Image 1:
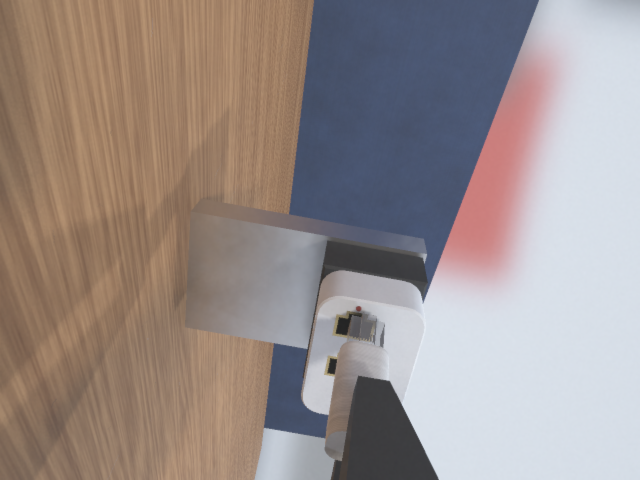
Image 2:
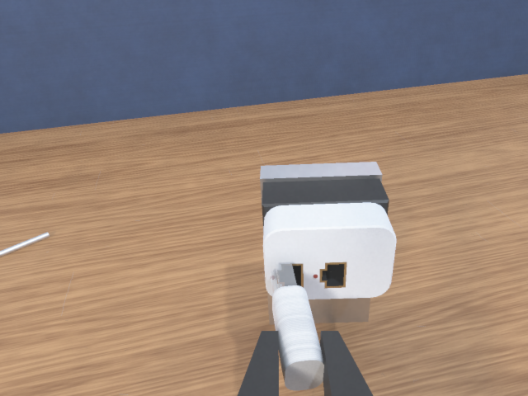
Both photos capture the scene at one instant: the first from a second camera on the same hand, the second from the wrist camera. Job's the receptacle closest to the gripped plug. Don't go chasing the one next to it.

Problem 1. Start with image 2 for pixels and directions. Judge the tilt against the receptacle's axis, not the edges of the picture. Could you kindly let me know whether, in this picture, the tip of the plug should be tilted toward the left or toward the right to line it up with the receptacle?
The tip should be tilted toward the right.
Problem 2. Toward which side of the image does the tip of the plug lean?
Left
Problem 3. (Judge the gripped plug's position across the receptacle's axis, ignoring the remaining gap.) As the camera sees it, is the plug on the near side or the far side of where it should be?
the near side
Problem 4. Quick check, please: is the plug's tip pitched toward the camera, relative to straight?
Yes
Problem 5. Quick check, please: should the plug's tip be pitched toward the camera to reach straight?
No
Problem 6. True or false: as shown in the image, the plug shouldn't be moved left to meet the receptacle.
True
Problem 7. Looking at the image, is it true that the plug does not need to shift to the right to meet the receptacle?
No
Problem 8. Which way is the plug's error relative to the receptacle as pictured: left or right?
Left
